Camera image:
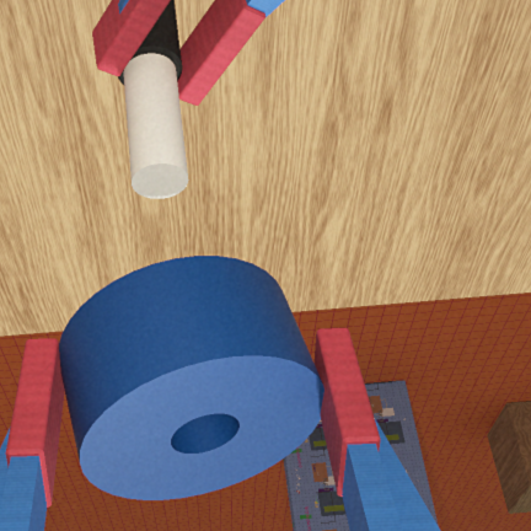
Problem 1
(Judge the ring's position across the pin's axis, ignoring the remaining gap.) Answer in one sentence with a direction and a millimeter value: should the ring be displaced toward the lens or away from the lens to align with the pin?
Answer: It should be displaced 1.5 mm toward the lens.
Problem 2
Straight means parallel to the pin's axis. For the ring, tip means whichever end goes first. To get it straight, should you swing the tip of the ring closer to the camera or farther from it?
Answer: closer
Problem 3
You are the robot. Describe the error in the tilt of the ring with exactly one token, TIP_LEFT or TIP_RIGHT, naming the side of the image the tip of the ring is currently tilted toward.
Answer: TIP_LEFT
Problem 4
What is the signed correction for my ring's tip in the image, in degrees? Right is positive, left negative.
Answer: 10°
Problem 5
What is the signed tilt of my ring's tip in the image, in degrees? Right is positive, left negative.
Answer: -10°
